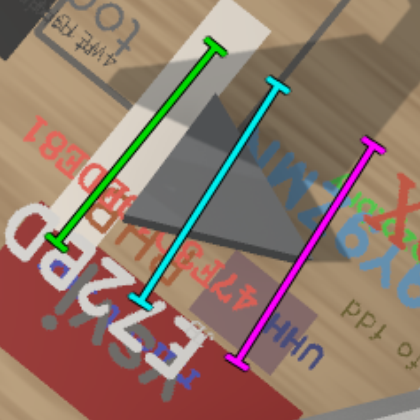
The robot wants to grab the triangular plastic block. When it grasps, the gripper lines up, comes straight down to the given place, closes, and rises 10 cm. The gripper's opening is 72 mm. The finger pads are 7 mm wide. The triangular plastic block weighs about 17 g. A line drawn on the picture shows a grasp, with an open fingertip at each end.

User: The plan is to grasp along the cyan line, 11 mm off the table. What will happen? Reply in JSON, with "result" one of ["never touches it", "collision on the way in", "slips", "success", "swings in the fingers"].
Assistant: {"result": "success"}
